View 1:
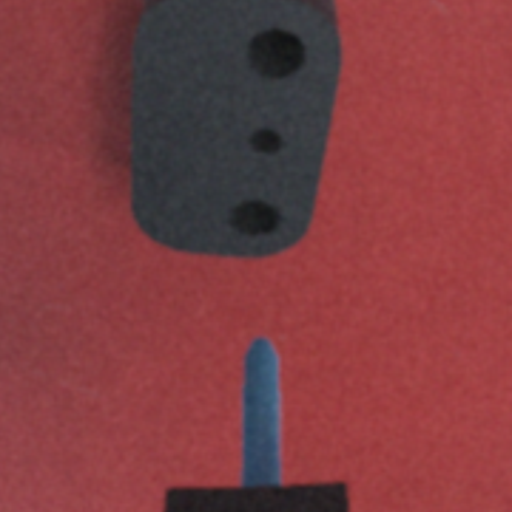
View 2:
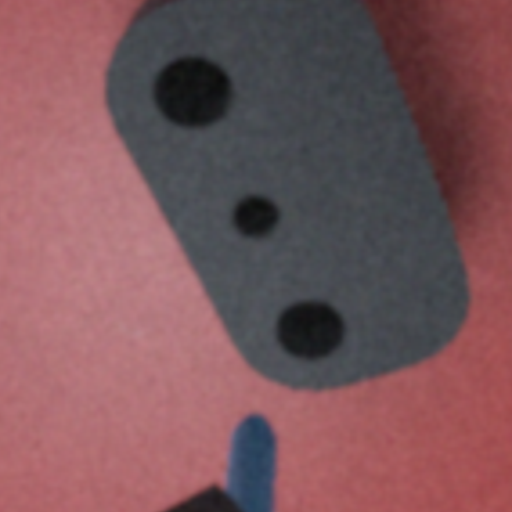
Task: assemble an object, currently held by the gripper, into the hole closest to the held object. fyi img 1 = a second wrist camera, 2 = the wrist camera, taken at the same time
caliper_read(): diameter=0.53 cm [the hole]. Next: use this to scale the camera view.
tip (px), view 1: x=260, y=342
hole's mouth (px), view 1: x=264, y=143
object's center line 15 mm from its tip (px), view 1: x=261, y=446
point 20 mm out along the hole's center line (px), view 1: x=263, y=231
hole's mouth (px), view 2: x=255, y=216
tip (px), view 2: x=255, y=423
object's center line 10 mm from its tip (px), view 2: x=250, y=494
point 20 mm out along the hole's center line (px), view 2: x=250, y=294
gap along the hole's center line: 41.4 mm
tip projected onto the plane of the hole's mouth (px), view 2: x=264, y=227
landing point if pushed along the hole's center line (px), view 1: x=263, y=134
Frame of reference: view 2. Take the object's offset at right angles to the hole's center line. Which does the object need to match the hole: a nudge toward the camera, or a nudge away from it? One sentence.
It needs a nudge toward the camera.
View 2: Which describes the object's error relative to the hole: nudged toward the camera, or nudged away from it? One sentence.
It's nudged away from the camera.
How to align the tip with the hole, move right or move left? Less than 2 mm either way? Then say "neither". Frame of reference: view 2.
neither
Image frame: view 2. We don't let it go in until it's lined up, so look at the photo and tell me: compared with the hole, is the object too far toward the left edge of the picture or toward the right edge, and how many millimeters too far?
Toward the right edge, 1.1 mm
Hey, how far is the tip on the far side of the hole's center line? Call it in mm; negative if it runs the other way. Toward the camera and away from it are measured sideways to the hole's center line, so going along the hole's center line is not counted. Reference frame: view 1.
-1.8
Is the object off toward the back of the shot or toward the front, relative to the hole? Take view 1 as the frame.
Toward the front
